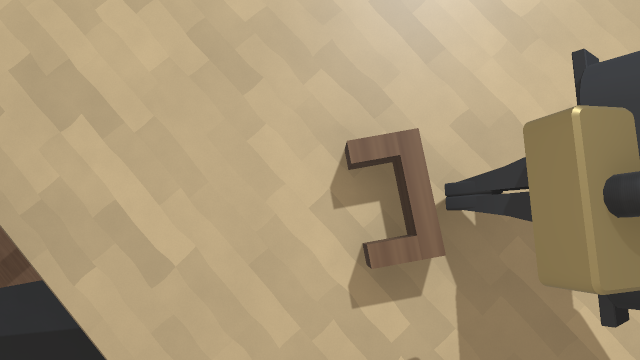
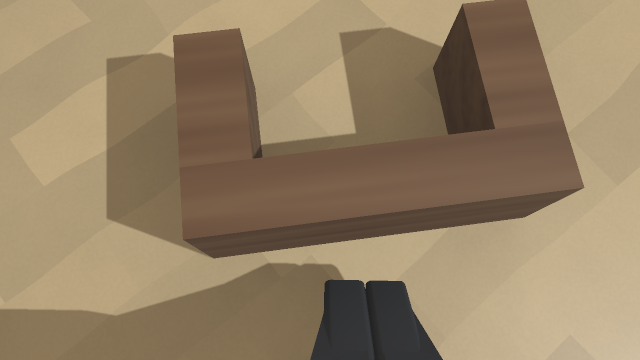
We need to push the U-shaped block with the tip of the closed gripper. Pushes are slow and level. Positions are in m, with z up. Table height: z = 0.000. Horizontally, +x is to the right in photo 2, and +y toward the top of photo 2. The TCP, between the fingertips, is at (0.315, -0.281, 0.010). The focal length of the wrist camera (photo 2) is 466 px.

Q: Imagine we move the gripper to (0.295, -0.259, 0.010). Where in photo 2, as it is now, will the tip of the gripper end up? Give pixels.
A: (276, 203)

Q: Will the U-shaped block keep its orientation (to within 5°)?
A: No
